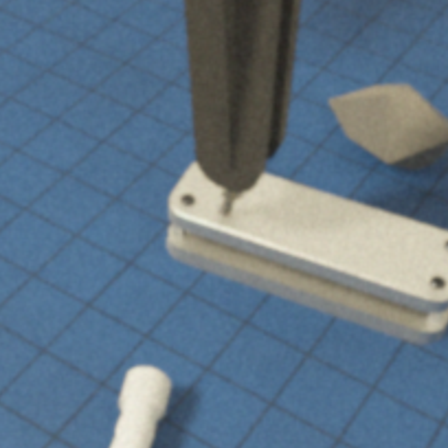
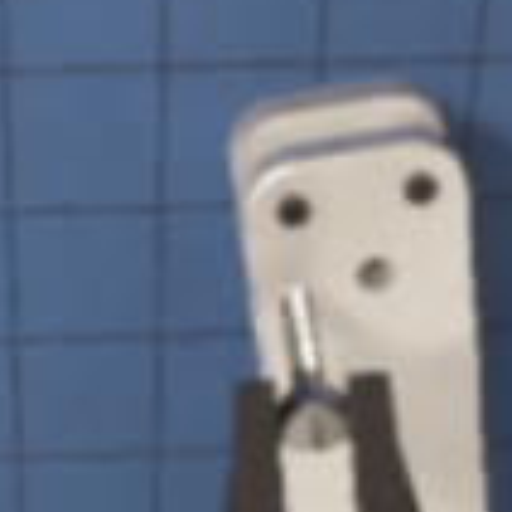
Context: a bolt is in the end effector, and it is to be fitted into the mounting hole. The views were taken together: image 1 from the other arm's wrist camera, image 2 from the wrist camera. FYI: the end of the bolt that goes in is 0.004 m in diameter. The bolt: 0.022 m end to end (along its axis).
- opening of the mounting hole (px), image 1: (236, 193)
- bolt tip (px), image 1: (224, 211)
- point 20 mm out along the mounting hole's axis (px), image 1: (241, 135)
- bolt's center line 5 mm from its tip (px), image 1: (227, 199)
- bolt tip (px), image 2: (294, 301)
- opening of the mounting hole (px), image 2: (376, 274)
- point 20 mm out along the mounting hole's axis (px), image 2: (407, 369)
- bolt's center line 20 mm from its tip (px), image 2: (313, 417)
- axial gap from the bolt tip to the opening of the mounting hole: 1.8 mm
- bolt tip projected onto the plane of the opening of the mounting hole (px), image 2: (292, 292)
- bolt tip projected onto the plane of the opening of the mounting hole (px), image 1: (223, 216)

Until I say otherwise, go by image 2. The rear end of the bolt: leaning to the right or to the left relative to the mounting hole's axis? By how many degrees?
left, 3.5 degrees

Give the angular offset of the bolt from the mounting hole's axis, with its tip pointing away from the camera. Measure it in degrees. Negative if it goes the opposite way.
-7.2

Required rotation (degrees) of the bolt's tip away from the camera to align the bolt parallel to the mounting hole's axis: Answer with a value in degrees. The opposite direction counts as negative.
+7.2

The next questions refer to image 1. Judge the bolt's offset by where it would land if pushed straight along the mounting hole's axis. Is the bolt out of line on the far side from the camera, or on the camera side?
On the camera side, 9.7 mm.

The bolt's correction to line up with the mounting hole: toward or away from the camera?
Away

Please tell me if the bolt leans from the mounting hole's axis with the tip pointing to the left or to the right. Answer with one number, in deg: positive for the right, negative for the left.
-6.4

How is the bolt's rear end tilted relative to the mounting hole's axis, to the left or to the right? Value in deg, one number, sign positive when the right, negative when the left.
+6.4

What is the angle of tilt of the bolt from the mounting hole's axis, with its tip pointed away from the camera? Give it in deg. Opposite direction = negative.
+4.8
